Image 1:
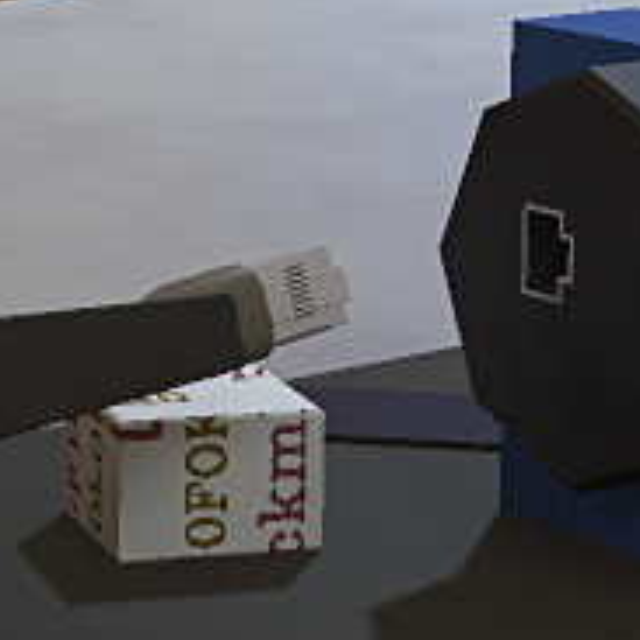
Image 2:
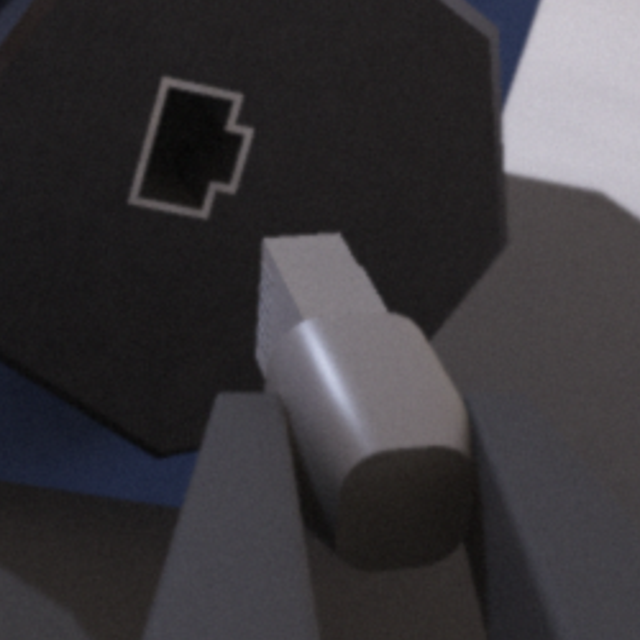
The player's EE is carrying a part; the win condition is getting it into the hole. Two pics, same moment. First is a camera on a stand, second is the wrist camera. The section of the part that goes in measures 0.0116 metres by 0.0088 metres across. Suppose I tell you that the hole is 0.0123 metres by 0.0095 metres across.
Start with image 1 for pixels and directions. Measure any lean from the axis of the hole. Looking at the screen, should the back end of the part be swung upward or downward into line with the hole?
upward

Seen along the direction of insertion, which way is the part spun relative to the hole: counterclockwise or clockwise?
It's spun counterclockwise.
